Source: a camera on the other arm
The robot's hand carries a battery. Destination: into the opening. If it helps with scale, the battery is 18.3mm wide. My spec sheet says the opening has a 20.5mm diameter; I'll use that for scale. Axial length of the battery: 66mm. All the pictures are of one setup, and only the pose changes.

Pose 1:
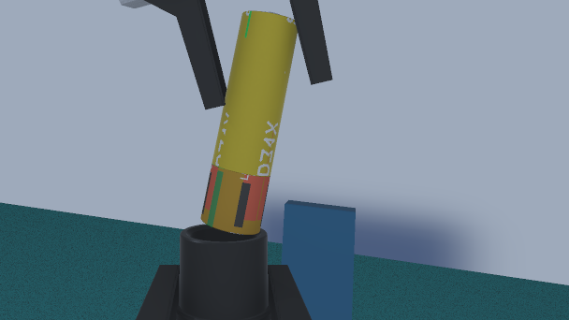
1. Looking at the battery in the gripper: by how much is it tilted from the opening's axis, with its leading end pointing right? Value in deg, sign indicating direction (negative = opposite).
-12
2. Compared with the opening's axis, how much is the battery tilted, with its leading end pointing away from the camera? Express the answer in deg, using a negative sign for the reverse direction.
2
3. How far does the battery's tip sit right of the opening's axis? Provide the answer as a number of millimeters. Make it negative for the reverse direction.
1.9
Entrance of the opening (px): [223, 232]
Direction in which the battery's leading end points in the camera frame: [-0.20, 0.97, -0.10]
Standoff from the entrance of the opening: 1.8 mm

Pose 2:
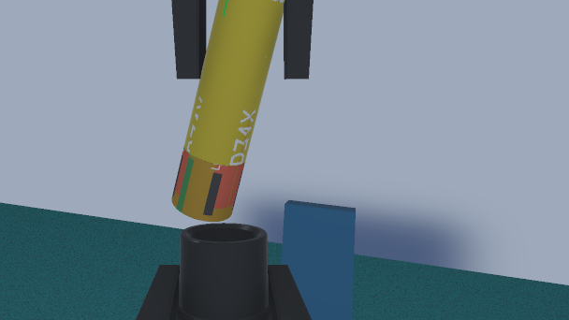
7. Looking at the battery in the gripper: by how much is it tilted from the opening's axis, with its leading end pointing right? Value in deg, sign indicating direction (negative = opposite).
-13
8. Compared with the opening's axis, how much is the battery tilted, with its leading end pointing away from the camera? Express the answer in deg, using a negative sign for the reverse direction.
17
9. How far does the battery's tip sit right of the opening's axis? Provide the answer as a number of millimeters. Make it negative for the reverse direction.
-6.5
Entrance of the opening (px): [223, 232]
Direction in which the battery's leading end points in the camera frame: [-0.23, 0.96, 0.14]
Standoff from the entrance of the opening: 8.4 mm

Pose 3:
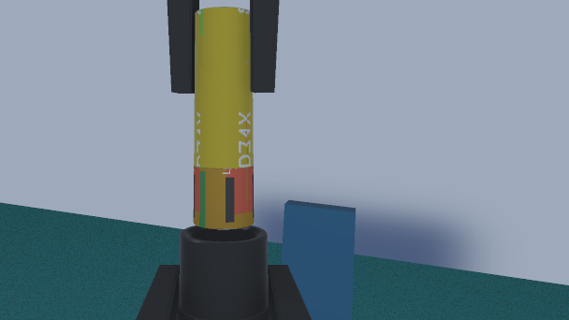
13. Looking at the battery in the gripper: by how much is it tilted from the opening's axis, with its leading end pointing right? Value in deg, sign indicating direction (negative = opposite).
0
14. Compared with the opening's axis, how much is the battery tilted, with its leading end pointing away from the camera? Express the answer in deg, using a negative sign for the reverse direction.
0
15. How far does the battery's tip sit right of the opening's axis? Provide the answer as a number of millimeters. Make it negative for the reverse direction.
0.0
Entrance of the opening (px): [223, 232]
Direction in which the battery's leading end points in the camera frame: [0.00, 0.99, -0.14]
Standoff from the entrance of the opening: 2.5 mm

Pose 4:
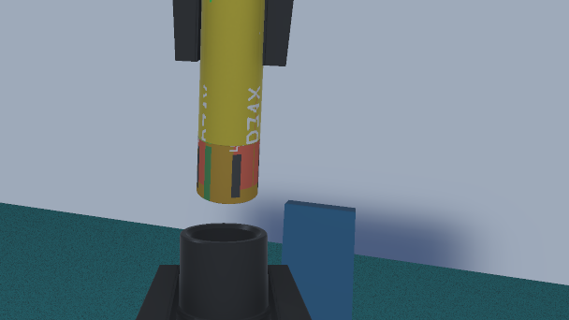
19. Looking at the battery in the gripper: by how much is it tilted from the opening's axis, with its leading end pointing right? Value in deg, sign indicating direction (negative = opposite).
-2
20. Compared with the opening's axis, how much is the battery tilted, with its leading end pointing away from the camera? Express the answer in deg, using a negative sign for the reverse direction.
15
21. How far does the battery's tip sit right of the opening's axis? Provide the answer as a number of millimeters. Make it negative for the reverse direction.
1.1
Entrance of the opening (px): [223, 232]
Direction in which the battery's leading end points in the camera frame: [-0.03, 0.99, 0.12]
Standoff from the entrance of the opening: 12.2 mm

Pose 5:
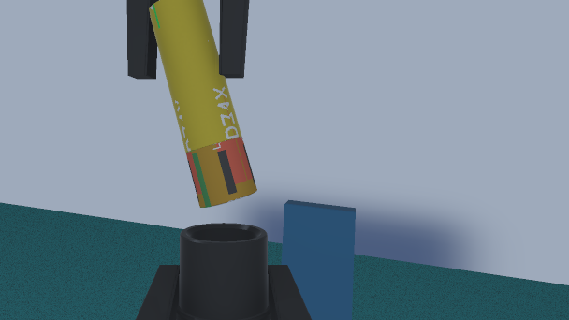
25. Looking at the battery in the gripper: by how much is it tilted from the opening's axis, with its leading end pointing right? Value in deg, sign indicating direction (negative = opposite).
16
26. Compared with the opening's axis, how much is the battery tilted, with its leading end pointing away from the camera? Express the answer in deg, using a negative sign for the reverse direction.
-4
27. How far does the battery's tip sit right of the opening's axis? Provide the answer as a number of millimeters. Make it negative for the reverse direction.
1.6
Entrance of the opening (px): [223, 232]
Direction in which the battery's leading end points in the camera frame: [0.27, 0.94, -0.20]
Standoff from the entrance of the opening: 9.4 mm

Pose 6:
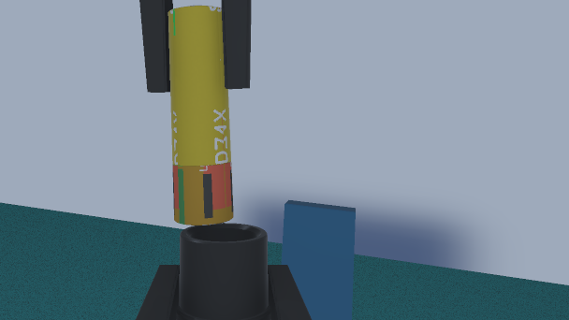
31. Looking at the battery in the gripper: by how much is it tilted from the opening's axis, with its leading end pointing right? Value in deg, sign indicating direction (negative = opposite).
2
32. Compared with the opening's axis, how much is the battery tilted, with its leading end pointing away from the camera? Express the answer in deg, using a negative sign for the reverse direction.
1
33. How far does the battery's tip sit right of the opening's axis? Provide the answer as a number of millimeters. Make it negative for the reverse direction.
-6.0
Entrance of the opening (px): [223, 232]
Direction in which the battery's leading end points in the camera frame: [0.04, 0.99, -0.12]
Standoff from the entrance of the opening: 3.3 mm
